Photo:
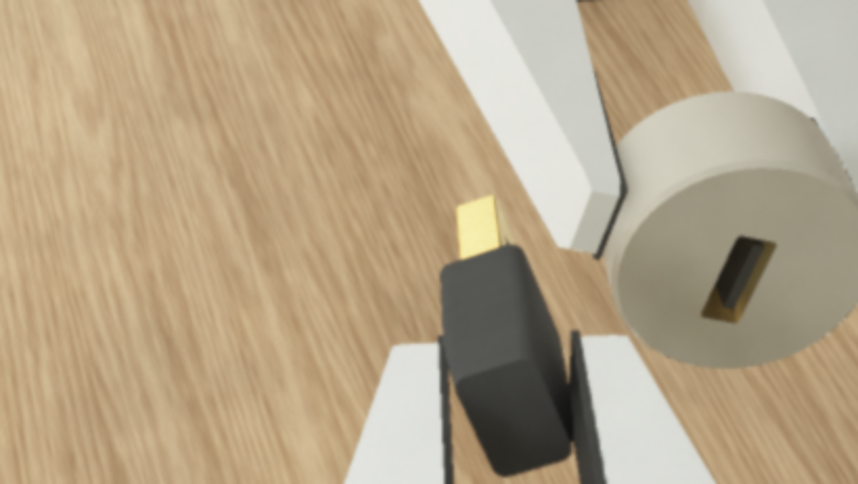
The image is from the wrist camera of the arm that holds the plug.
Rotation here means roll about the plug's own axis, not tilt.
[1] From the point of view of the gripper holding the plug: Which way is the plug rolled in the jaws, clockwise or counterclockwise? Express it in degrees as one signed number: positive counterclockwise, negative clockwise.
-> 19
